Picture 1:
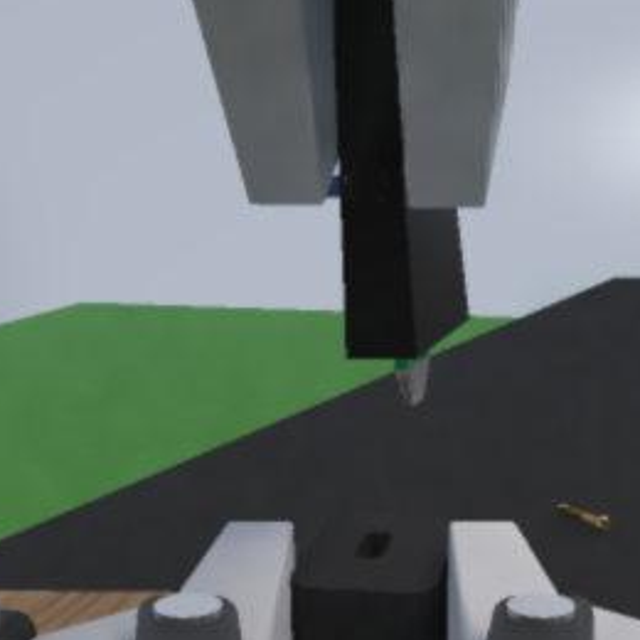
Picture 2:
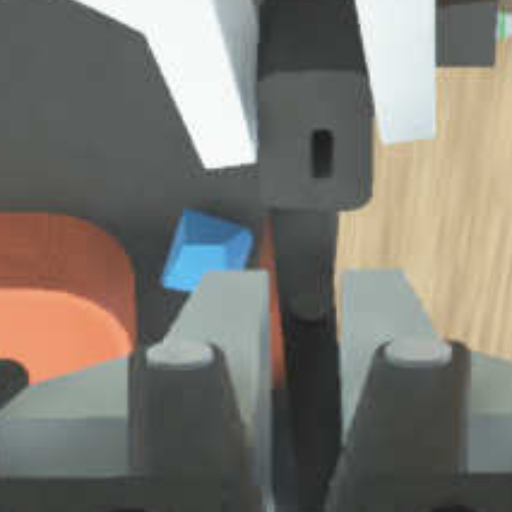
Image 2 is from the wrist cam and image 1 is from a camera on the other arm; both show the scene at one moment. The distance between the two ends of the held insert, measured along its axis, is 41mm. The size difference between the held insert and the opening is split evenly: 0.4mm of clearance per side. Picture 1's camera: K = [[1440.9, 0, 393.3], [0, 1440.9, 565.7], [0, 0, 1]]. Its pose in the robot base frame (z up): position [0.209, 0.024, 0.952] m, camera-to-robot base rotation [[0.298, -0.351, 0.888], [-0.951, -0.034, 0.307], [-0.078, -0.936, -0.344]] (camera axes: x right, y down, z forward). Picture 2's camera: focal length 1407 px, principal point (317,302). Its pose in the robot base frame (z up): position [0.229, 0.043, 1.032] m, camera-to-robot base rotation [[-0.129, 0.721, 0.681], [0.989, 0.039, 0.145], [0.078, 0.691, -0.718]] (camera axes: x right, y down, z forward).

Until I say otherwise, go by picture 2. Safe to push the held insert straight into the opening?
No. Swing the held insert's tail end 4° left, pivoting on its tip. Turn it 9° counterclockwise, as seen from its tail end. Shift the held insert 4 mm right. Then guide it straight in.
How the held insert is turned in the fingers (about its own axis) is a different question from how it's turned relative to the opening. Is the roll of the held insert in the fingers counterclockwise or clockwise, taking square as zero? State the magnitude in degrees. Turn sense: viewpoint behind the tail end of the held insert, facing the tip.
clockwise, 9°
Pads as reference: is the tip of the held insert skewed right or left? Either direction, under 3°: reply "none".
left
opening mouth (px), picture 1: (372,543)
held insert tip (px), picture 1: (415,401)
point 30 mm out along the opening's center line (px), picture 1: (369,196)
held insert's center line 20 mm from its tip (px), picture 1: (396,157)
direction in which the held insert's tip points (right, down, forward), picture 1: [0.08, 0.93, 0.35]
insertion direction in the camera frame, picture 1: [0.00, 0.93, 0.36]
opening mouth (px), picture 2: (322,155)
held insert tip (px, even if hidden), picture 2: (285,231)
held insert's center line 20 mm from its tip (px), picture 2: (298,372)
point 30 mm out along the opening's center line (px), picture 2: (324,352)
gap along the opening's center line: 13 mm
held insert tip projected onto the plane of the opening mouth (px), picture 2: (286,152)
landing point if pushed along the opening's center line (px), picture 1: (415,547)
